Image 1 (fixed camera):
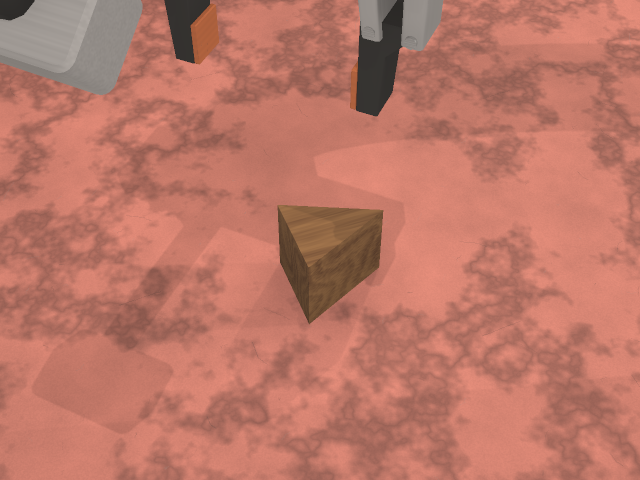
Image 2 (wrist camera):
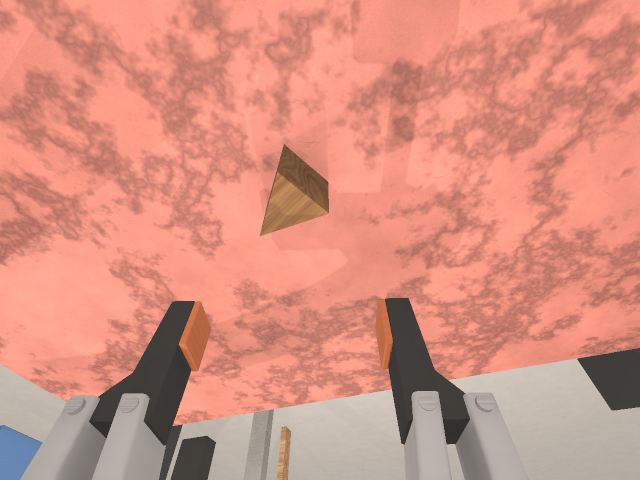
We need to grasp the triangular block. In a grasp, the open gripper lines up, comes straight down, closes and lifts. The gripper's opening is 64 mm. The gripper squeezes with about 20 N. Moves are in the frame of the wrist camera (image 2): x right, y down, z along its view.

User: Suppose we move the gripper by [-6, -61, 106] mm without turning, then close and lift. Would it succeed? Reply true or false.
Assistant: true
